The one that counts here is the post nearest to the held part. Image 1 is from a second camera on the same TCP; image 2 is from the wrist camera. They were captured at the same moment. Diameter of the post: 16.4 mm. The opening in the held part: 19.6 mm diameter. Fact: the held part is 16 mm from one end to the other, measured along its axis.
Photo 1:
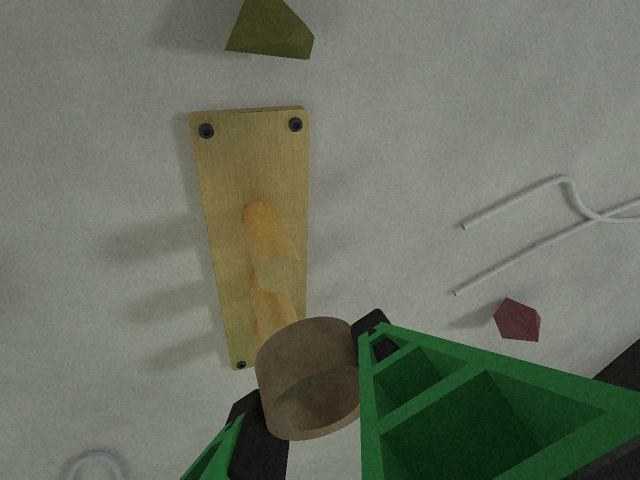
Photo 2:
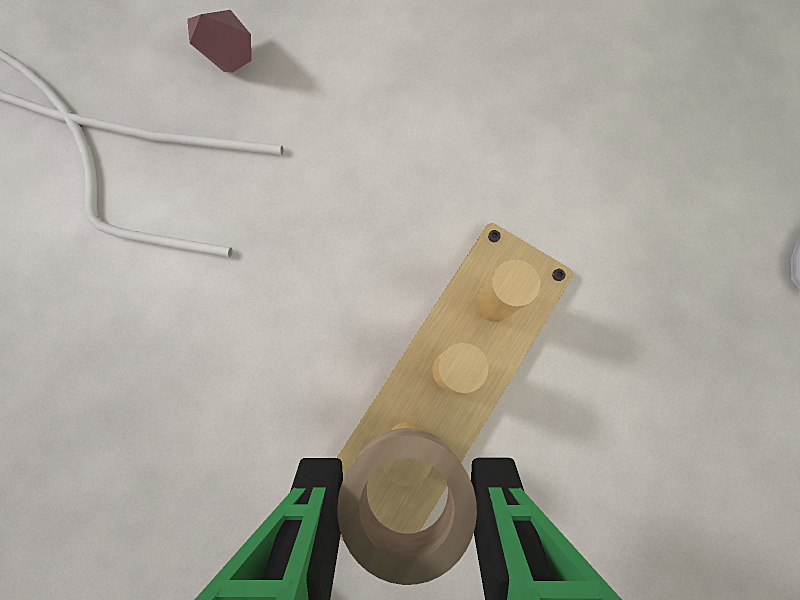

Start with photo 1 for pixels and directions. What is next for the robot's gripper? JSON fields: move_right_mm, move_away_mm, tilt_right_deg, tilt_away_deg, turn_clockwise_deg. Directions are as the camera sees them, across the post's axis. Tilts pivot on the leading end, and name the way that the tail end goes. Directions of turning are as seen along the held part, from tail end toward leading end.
{"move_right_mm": 0.4, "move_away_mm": 1.3, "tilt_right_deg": 0, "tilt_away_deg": 0, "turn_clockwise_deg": 0}
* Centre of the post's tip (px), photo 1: (280, 274)
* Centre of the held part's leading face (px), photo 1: (307, 354)
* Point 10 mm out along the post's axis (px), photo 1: (287, 294)
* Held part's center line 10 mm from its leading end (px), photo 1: (318, 385)
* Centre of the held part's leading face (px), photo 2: (407, 489)
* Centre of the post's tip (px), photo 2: (407, 458)
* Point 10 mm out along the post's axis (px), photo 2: (407, 464)
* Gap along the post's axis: 34.9 mm
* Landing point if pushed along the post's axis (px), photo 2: (407, 463)
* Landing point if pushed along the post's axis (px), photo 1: (278, 272)
